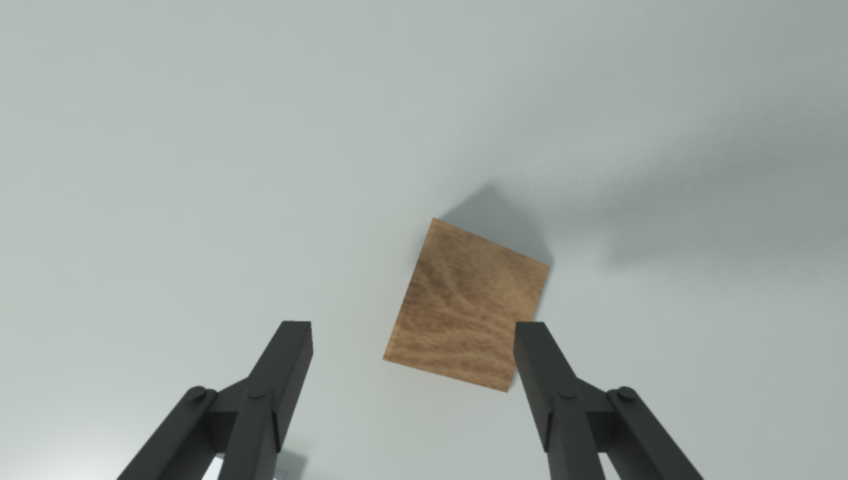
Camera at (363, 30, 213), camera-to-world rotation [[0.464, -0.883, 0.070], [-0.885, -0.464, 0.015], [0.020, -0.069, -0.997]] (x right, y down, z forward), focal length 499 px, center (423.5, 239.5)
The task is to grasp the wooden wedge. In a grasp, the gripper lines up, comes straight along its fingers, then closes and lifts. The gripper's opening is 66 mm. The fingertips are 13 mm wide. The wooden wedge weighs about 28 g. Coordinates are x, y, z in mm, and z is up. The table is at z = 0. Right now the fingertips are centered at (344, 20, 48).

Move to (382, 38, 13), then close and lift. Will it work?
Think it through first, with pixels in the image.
Open fingertips: (337, 222) and (501, 223)
Their height above the table: 13 mm
Way in: clear.
The fingers overlap it by 19 mm from their tips.
They meet a corner or a slope.
That's too steep for friction to hold.
Answer: No

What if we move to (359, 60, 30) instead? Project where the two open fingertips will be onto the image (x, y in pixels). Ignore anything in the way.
(245, 244) and (426, 245)

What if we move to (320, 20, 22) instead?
(295, 387) and (471, 388)
